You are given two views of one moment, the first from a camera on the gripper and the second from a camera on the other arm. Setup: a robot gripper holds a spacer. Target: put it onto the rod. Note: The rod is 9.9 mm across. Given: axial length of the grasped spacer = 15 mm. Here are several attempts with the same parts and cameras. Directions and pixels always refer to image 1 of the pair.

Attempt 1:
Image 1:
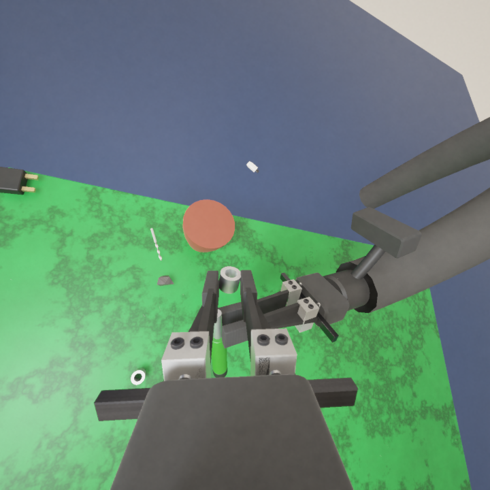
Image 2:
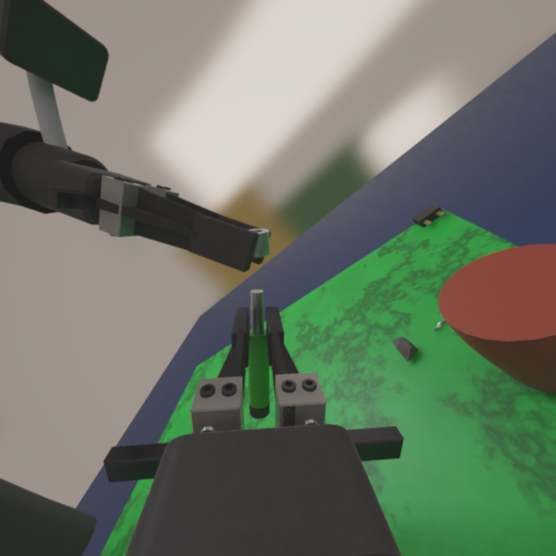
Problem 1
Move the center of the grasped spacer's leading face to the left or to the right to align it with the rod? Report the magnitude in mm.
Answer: 11.9 mm left
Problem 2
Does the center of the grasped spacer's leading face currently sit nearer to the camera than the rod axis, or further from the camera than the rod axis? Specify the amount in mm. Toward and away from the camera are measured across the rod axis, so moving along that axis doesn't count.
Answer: 4.2 mm further
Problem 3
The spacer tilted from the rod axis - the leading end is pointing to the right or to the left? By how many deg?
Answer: 9 degrees left
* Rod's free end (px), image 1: [216, 313]

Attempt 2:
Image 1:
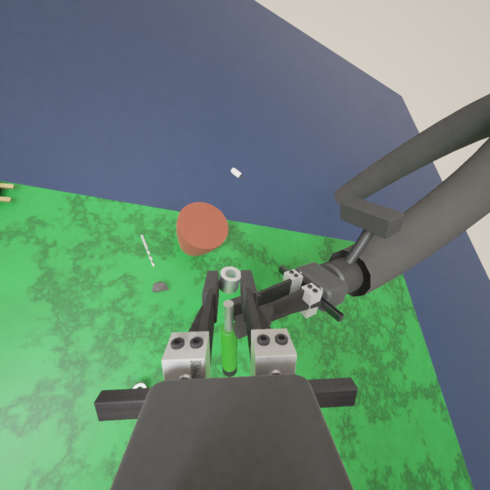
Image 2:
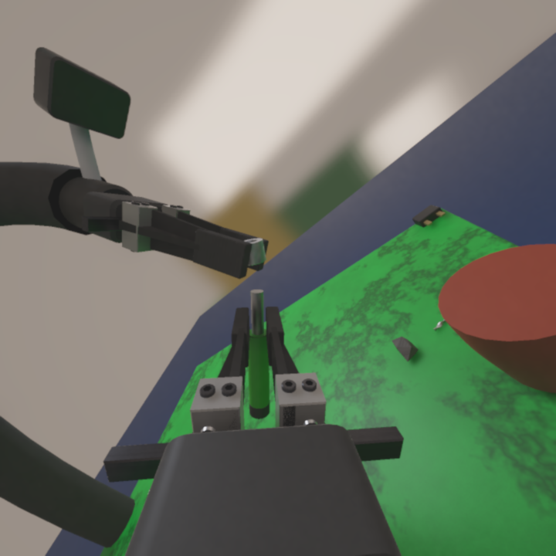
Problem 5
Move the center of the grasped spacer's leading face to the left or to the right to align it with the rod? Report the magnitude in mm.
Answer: 0.0 mm
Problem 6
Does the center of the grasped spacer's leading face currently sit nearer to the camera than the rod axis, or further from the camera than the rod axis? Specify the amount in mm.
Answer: 1.6 mm nearer
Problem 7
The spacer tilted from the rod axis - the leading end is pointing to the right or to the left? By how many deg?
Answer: 10 degrees left
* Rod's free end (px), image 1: [228, 303]
